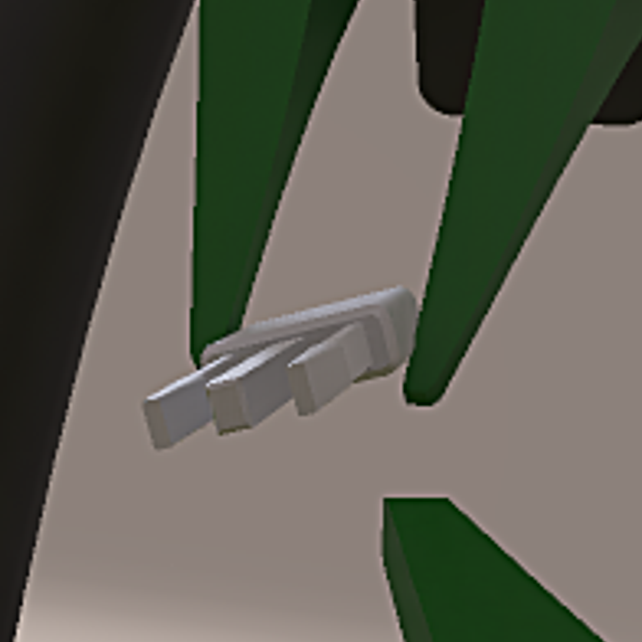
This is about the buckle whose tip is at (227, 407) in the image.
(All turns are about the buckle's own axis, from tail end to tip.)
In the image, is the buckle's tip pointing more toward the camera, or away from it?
Toward

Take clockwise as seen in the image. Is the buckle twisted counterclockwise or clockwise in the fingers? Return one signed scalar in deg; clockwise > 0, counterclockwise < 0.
-19
